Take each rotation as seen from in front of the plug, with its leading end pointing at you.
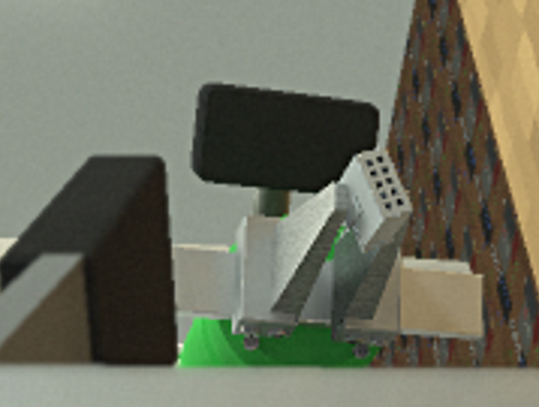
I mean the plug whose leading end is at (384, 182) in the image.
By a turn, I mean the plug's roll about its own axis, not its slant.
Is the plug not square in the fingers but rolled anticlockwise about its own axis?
Yes
